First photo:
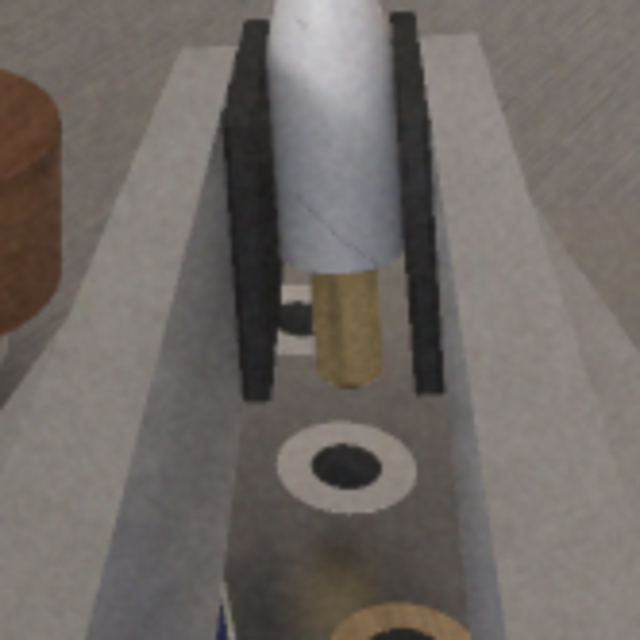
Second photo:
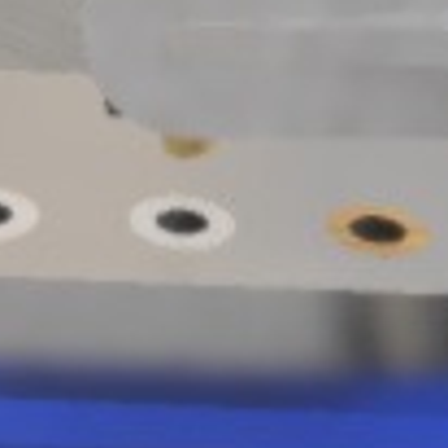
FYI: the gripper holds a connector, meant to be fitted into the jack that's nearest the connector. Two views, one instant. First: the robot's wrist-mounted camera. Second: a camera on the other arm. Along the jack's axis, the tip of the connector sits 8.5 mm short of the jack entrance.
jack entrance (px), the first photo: [346, 466]
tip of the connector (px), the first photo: [350, 378]
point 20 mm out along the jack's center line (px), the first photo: [355, 253]
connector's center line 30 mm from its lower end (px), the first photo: [327, 18]
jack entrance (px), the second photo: [181, 222]
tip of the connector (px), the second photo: [189, 150]
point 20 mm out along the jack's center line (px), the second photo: [200, 45]
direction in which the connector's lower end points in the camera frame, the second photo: [0.16, 0.76, 0.63]
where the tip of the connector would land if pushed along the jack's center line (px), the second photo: [181, 221]
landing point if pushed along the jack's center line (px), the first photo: [346, 466]
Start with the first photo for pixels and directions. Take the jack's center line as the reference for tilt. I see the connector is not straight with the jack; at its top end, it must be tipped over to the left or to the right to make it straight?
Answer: It must be tipped to the right.
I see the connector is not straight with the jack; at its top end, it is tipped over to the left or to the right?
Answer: It is tipped to the left.
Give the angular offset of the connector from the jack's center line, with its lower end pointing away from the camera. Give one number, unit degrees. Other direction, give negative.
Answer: -10
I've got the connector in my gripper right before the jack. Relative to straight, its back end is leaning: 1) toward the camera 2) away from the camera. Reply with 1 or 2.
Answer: 2
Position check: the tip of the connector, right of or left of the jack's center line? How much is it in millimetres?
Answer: 0.0 mm
